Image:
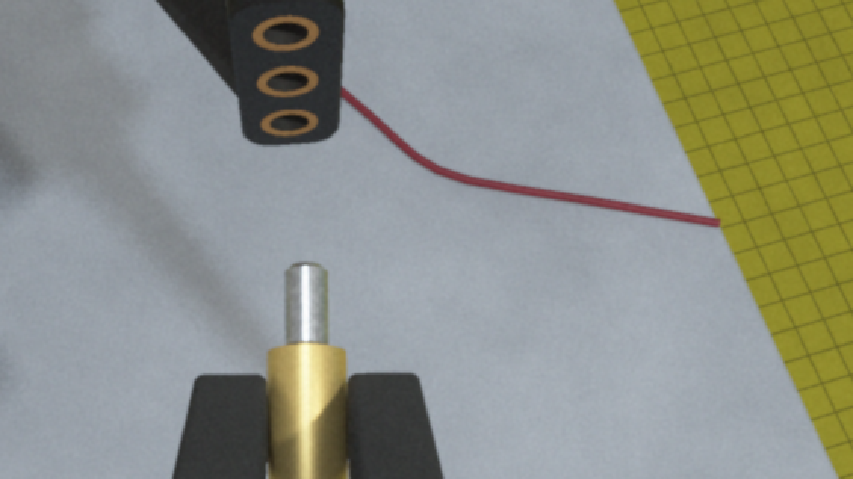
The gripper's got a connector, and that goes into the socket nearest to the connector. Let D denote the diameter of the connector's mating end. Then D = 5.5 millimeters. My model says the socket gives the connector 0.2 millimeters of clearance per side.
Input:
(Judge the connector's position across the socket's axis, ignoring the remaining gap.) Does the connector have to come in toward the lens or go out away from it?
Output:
in

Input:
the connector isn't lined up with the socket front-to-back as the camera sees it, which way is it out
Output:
back, away from the camera

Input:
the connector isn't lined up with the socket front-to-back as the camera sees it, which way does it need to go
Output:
forward, toward the camera

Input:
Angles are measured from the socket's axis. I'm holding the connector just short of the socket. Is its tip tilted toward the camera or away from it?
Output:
Toward the camera.

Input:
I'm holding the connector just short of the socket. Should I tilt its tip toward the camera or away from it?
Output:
Away from the camera.

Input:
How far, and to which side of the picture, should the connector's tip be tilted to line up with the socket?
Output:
4° to the left
